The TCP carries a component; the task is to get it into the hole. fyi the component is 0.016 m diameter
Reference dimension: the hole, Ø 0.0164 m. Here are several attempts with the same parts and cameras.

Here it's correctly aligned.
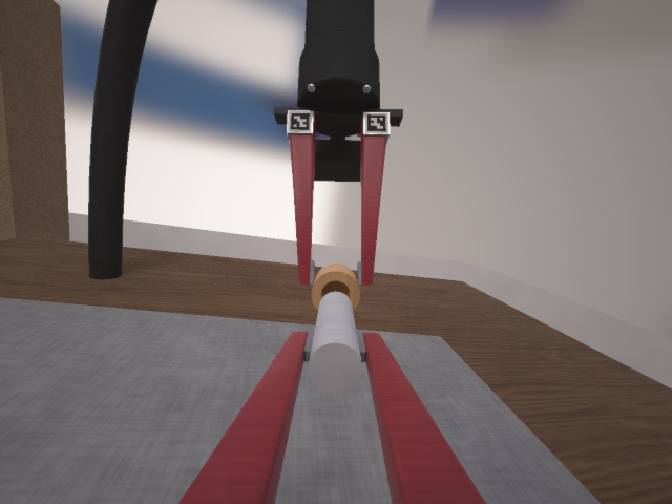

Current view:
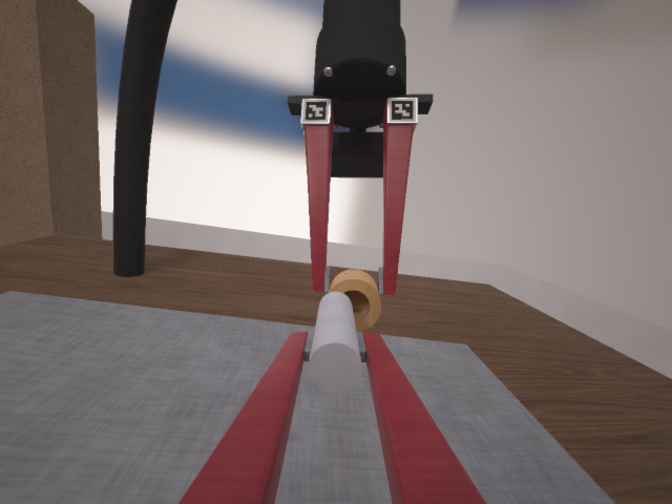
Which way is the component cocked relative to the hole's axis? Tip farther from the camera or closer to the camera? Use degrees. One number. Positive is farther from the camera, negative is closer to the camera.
+0.7
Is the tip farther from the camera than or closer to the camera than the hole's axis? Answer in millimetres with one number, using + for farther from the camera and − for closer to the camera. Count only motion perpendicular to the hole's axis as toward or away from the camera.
+1.2
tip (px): [335, 307]
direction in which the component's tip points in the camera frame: [0.00, -0.15, 0.99]
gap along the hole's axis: 1.5 mm

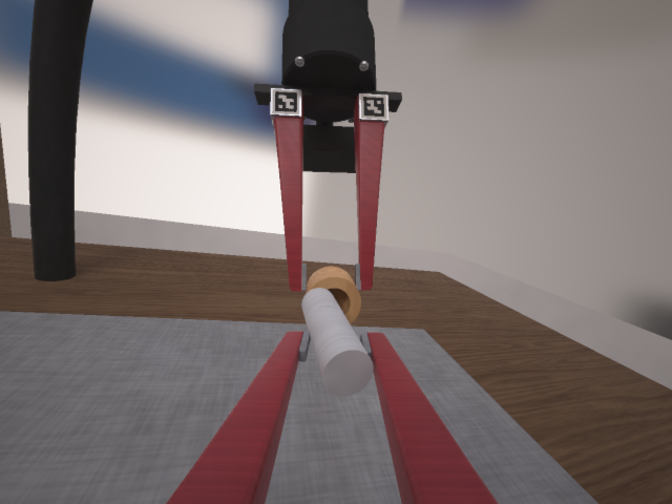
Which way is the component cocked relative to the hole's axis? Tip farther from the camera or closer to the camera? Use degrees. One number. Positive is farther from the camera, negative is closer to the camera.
-4.4
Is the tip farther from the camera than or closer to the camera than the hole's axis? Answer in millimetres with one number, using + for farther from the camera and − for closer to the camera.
-2.1
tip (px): [318, 303]
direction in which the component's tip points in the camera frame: [-0.25, -0.24, 0.94]
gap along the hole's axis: 1.5 mm

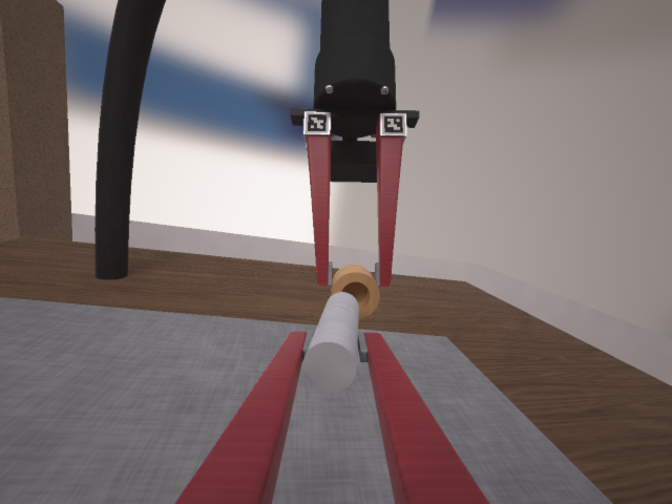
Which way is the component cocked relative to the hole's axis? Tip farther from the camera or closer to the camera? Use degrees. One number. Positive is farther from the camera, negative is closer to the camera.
+1.3
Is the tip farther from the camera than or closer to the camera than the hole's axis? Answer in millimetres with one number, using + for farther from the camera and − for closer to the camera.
-1.6
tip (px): [342, 307]
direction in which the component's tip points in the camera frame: [0.10, -0.14, 0.99]
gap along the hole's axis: 19.7 mm

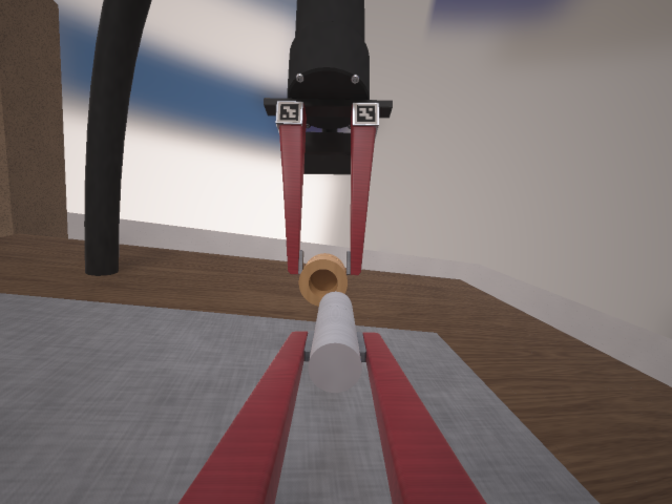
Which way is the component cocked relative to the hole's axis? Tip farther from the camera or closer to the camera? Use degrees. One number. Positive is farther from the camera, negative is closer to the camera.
0.0
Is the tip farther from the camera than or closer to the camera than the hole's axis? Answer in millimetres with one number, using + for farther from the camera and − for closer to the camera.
+5.7
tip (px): [335, 307]
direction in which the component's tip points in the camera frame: [0.00, -0.15, 0.99]
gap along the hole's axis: 20.9 mm

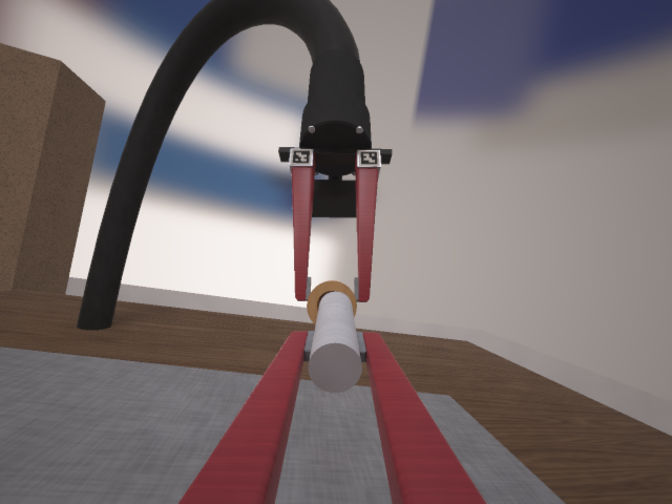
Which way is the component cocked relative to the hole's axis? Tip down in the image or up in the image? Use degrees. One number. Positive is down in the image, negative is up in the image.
-14.3
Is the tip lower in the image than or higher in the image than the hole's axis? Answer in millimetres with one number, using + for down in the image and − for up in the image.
-0.8
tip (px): [335, 307]
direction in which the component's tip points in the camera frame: [0.00, -0.15, 0.99]
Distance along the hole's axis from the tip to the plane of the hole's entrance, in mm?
Unclear from nearly end-on: roughly 8 to 24 mm. A look from the side would help.

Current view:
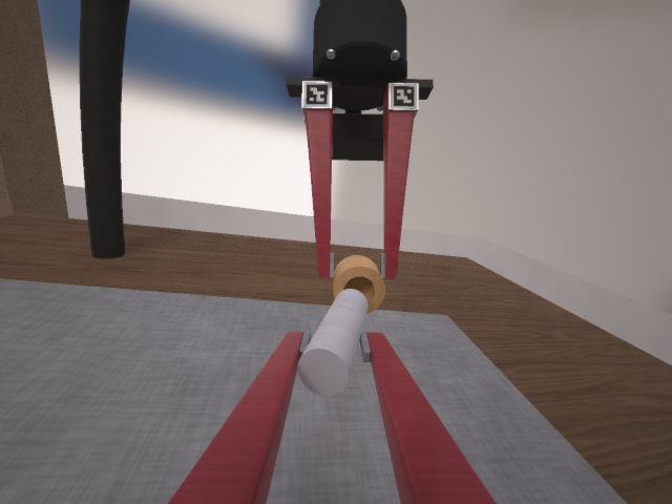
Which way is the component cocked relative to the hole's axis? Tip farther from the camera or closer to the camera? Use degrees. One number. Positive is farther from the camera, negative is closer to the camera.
+3.8
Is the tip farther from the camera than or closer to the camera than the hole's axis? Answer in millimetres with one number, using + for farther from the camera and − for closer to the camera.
+0.9
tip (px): [351, 304]
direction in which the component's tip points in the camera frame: [0.22, -0.22, 0.95]
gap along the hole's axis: 12.0 mm

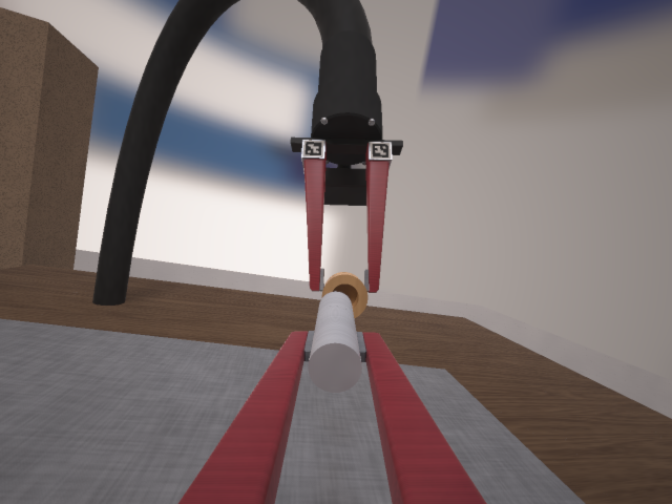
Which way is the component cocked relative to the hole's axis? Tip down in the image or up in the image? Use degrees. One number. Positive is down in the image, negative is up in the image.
-8.7
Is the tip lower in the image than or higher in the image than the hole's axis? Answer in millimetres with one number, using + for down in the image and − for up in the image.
0.0
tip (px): [335, 307]
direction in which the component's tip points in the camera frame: [0.00, -0.15, 0.99]
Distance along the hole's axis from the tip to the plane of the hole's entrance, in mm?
Unclear from nearly end-on: roughly 20 to 37 mm. A look from the side would help.
